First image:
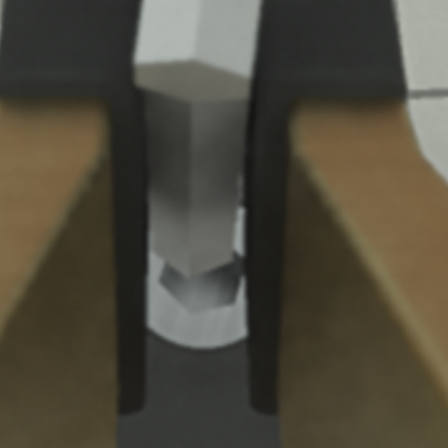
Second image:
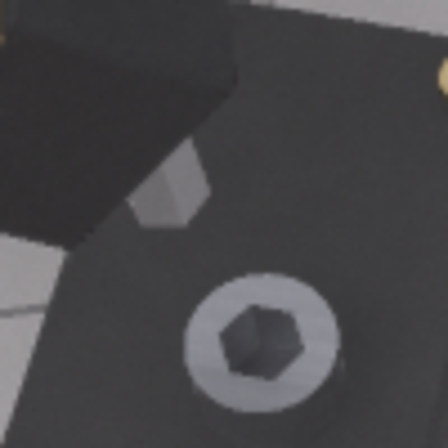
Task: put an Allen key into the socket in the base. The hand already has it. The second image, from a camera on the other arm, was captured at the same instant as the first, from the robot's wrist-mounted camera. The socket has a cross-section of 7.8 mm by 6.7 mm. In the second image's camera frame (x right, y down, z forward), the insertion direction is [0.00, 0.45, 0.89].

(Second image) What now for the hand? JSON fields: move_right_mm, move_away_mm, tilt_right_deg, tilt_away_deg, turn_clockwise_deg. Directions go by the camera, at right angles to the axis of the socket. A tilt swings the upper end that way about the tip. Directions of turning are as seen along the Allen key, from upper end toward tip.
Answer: {"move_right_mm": 4.0, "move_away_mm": -2.4, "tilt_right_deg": 3, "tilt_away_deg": -2, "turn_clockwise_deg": 10}
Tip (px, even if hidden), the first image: (194, 234)
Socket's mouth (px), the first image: (203, 271)
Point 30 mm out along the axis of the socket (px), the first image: (217, 150)
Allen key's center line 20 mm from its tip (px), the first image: (196, 154)
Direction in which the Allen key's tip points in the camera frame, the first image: [0.00, 0.29, 0.96]
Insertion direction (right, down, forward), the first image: [-0.02, 0.34, 0.94]
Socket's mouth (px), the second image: (261, 342)
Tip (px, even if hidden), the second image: (168, 195)
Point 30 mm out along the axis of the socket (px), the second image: (215, 169)
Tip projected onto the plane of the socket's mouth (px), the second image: (209, 331)
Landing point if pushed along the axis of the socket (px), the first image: (186, 322)
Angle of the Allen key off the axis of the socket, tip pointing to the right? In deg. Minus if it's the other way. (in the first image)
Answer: 1
